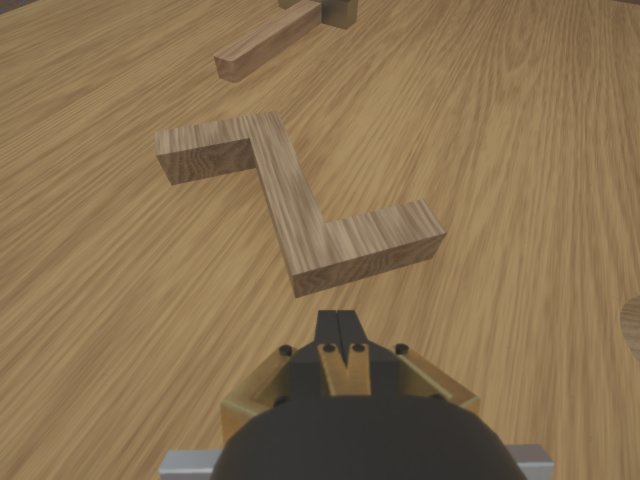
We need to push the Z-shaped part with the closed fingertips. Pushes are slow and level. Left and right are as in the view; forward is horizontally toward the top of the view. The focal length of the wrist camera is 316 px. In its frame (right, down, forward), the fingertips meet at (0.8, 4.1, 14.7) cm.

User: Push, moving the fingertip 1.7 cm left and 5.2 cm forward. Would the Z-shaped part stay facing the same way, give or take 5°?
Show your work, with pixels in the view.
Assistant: The push goes from (336, 328) to (304, 237).
In the view, it goes mostly up.
The center of mass is at (285, 191). Projected to the push's height, it's at (284, 184).
The push's line passes through the center of mass.
Pushing up, through the center of mass, slides it with almost no turn.
Answer: Yes
